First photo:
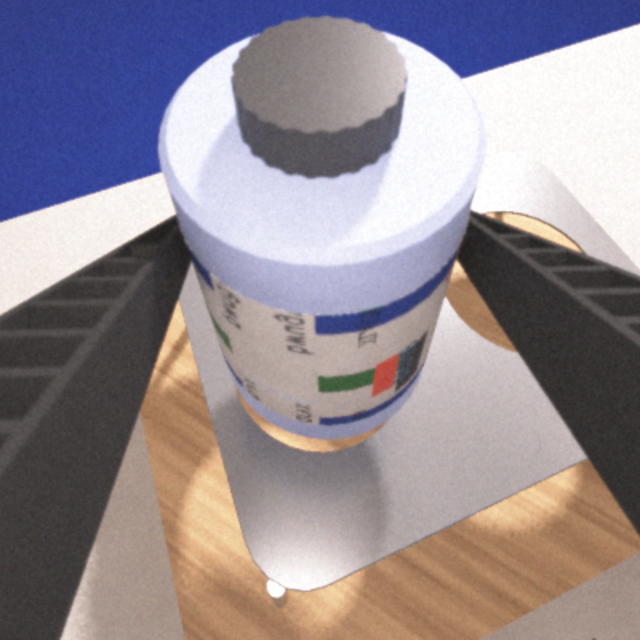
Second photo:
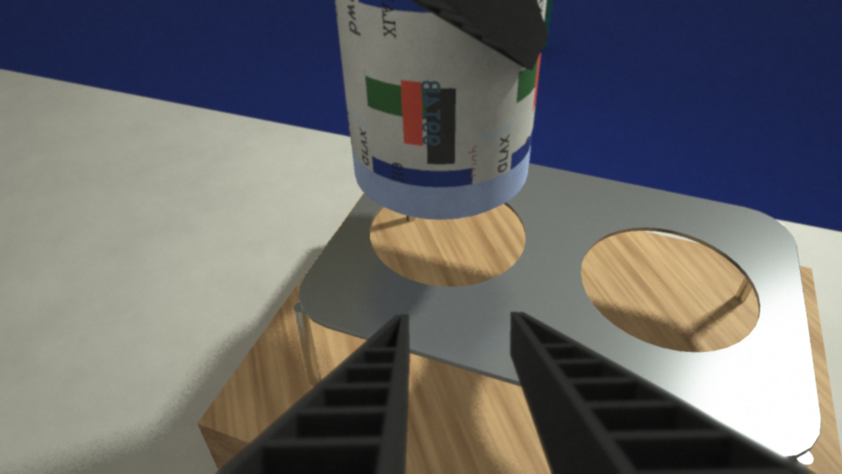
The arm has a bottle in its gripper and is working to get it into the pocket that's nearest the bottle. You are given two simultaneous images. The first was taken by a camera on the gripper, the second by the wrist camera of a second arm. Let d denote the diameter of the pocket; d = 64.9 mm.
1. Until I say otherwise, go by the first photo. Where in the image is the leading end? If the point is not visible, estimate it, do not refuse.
[323, 332]
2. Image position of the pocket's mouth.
[318, 354]
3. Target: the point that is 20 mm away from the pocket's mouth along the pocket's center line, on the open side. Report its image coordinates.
[320, 331]
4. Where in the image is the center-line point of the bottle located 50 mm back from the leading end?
[322, 247]
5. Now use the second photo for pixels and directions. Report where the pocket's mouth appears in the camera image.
[447, 230]
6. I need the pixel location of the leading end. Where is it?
[440, 170]
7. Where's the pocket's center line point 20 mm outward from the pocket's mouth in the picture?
[449, 192]
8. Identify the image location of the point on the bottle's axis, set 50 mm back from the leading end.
[440, 39]
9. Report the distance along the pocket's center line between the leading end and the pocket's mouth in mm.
34.1 mm
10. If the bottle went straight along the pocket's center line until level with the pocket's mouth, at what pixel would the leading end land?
[438, 238]
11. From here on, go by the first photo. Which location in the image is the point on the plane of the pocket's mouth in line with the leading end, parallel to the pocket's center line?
[320, 372]
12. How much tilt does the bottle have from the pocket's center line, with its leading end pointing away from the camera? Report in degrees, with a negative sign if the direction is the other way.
0
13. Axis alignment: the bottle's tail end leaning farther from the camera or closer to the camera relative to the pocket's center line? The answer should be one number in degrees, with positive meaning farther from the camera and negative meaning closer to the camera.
0
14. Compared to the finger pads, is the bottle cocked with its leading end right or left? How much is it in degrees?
Right, 2 degrees
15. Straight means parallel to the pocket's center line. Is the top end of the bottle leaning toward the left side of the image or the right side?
Left side
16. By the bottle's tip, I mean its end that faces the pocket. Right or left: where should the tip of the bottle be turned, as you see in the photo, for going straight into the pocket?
left
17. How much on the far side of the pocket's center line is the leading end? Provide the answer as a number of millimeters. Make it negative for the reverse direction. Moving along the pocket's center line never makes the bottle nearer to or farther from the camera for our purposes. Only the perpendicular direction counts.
-6.3
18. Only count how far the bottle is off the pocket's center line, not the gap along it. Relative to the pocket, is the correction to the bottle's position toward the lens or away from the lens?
Away from the lens
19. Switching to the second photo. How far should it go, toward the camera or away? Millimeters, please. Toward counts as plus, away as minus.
-5.3 mm
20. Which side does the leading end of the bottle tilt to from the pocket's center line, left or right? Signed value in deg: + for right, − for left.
1
